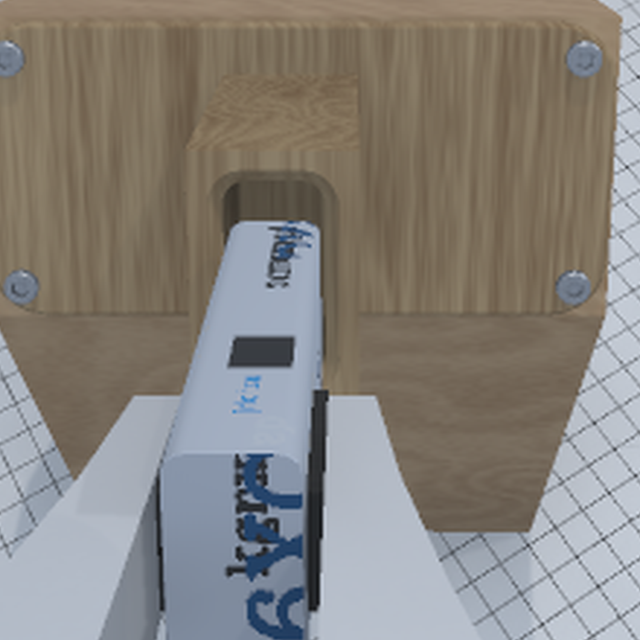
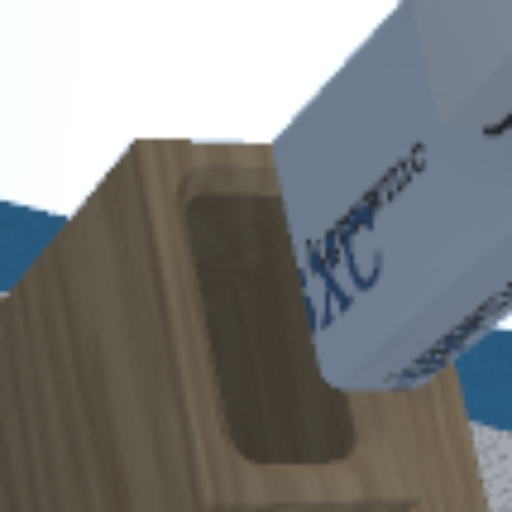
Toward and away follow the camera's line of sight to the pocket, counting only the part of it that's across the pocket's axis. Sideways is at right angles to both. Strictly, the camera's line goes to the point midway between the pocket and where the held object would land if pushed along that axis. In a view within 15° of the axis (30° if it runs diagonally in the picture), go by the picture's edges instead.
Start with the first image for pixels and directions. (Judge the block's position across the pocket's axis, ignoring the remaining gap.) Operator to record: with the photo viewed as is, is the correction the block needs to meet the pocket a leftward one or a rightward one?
Leftward

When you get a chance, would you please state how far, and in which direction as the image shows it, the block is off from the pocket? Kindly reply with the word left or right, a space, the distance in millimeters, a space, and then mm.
right 0.9 mm

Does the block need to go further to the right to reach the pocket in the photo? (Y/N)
N
